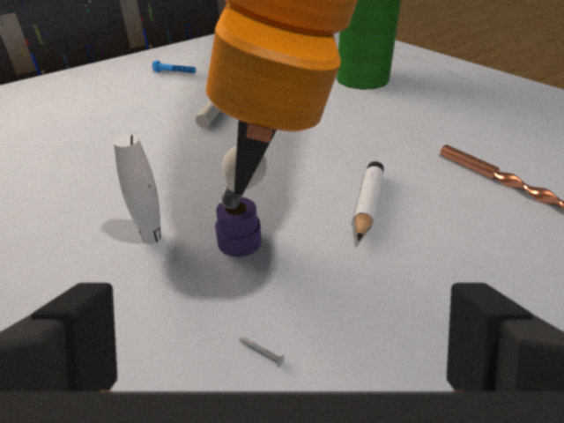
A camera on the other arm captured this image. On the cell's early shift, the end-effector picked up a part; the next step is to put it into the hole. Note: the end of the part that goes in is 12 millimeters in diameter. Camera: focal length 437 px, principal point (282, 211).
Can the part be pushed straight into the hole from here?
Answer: Not yet. Swing the part's upper end 26° to the left and 5° toward the viewer, pivoting on its leading end. Move the part 4.3 mm to the right and 1.0 mm toward the viewer. Then guide it straight in.
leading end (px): (228, 203)
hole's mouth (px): (236, 208)
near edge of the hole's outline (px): (236, 215)
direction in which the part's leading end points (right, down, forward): [-0.41, 0.80, 0.44]
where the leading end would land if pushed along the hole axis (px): (229, 208)
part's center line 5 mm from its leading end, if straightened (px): (227, 197)
